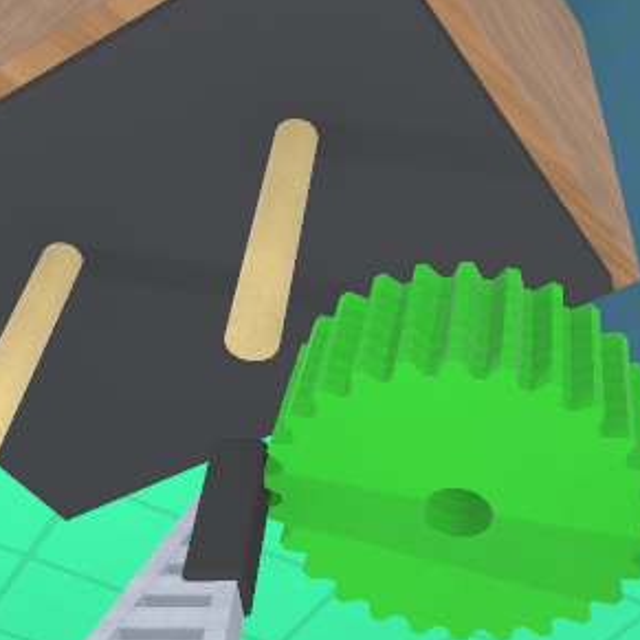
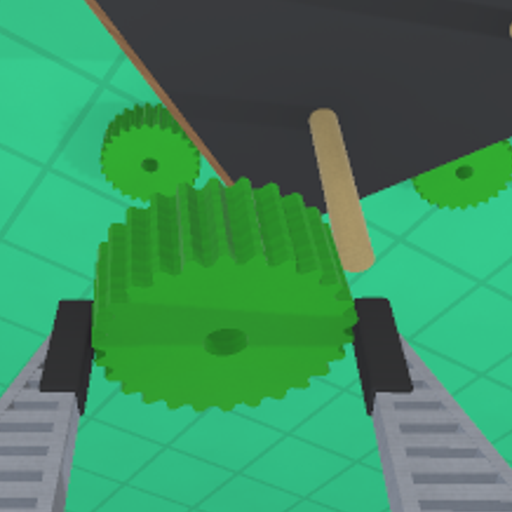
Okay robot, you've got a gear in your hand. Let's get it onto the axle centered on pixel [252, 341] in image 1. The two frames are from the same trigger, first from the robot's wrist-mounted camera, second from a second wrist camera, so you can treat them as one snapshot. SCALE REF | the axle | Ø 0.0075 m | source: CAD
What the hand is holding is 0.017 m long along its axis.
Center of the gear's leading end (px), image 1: (469,406)
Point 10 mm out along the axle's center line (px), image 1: (239,398)
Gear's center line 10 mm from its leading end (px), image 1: (462,464)
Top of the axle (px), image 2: (356,259)
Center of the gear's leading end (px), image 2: (215,263)
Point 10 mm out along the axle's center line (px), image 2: (365,298)
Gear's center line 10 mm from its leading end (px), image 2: (221,307)
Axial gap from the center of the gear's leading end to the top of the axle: 6.2 mm
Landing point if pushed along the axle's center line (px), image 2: (215,240)
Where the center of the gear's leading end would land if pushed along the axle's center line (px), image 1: (468,370)
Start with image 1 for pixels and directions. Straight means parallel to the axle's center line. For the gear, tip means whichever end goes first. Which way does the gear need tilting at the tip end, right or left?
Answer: Left
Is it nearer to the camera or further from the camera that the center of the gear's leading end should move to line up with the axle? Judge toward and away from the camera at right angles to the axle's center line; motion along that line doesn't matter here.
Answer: Nearer
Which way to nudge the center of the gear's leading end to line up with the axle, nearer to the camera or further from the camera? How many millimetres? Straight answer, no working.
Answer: 2.1 mm nearer
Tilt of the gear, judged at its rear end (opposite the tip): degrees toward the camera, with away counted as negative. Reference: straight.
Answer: 3°
